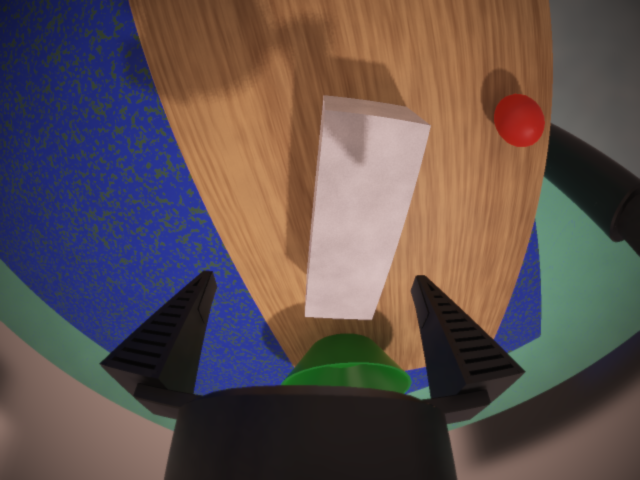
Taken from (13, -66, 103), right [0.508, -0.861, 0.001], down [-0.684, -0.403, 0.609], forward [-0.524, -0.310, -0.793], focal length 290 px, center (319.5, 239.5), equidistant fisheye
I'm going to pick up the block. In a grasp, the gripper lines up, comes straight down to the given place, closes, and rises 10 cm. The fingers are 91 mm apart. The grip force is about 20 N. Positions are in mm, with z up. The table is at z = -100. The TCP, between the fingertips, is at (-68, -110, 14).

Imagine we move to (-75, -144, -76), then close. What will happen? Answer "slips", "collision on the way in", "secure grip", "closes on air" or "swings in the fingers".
secure grip

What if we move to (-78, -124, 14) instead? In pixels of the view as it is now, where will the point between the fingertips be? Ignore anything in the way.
(328, 305)

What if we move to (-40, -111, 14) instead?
(351, 240)

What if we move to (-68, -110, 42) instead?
(313, 335)

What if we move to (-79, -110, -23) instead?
(304, 248)
